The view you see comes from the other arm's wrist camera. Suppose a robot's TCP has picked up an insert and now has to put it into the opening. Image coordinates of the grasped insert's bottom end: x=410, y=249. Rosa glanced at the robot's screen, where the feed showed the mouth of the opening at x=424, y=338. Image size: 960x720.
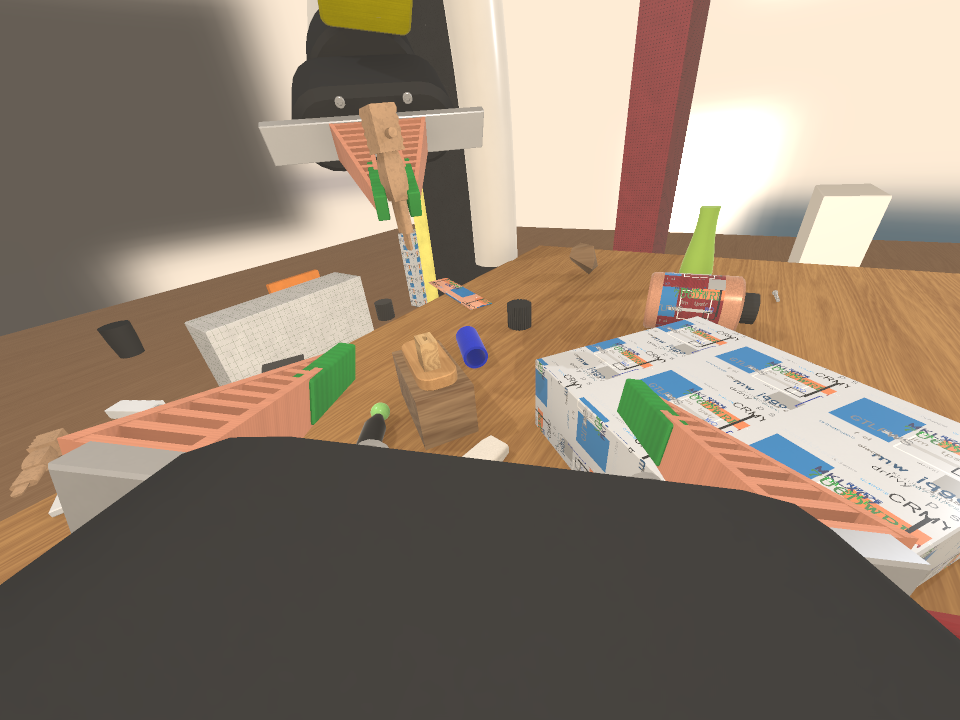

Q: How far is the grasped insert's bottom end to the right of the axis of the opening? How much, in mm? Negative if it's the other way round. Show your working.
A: Tip at x=410, y=249, opening at x=424, y=338
Gap along the axis ≈ 49.5 mm
Pushed straight in, it lands at x=426, y=339
Its miss has a component of 1.2 px right
Scale that way ≈ 1.8 px/mm
Offset = 1.2 / 1.8 = 0.7 mm
Answer: 0.7
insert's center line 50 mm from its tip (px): x=381, y=128
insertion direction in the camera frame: [0.08, 0.86, 0.51]
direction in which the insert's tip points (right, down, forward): [0.14, 0.84, 0.52]
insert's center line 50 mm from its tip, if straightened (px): x=388, y=127
